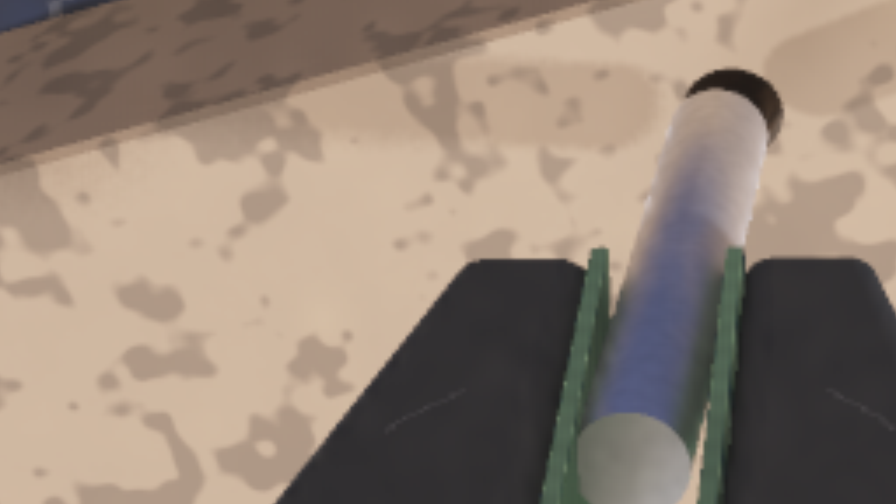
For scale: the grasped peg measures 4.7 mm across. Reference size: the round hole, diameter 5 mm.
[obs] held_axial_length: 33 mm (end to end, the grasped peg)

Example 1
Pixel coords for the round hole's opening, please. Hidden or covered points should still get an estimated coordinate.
(732, 113)
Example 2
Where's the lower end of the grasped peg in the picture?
(718, 135)
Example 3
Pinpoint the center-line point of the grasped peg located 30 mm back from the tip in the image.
(639, 432)
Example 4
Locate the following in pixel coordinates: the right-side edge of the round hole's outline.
(783, 118)
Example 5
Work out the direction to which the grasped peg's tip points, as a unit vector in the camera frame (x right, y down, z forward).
[0.06, -0.36, 0.93]
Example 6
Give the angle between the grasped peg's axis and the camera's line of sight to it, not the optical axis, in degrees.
24 degrees
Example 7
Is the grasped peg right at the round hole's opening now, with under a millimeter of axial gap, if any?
no
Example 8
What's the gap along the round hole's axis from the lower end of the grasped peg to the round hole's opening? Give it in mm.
3 mm
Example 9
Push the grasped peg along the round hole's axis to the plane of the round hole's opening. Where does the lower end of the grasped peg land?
(721, 107)
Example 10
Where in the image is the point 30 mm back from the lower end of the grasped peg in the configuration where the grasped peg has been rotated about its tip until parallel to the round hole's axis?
(681, 493)
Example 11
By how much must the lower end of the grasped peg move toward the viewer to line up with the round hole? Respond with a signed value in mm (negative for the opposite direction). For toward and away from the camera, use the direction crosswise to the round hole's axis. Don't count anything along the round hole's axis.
0
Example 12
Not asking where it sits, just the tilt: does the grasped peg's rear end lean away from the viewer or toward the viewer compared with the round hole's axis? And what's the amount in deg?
toward, 5 degrees
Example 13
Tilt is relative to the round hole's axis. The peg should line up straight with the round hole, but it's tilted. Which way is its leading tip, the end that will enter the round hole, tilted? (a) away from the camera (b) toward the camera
a
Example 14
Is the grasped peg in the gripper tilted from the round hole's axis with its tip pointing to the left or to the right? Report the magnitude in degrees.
right, 4 degrees
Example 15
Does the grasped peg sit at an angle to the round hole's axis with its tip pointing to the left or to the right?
right
